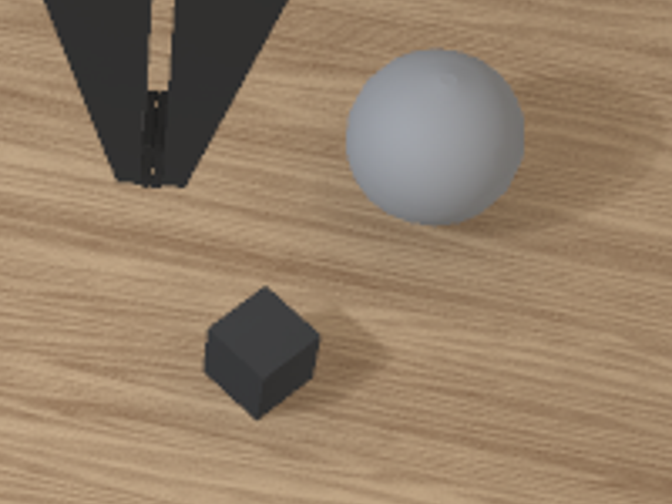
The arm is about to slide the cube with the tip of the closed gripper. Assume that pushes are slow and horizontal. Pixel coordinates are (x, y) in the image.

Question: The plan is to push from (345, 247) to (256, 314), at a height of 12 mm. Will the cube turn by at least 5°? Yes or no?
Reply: Yes

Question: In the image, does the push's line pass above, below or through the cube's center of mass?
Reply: Above it

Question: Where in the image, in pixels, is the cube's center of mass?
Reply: (261, 353)
